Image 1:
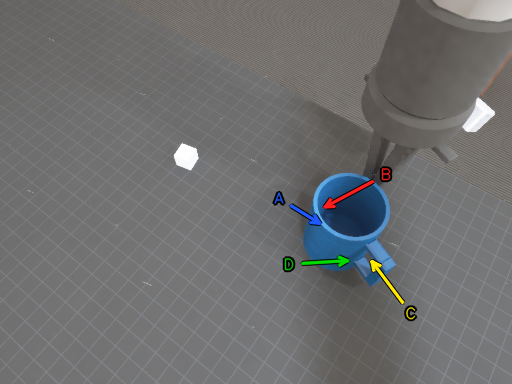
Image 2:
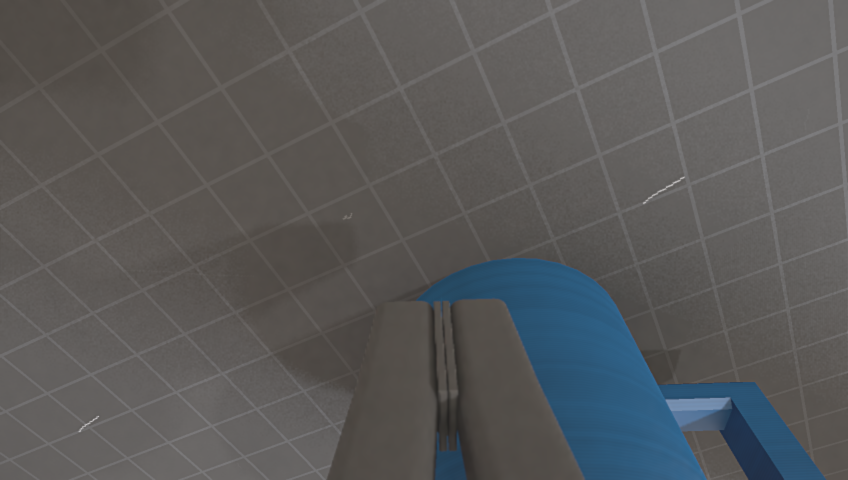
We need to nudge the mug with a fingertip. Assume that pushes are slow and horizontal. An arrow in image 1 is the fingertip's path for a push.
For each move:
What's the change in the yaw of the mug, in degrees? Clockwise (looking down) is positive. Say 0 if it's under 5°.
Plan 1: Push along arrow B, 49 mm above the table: -37
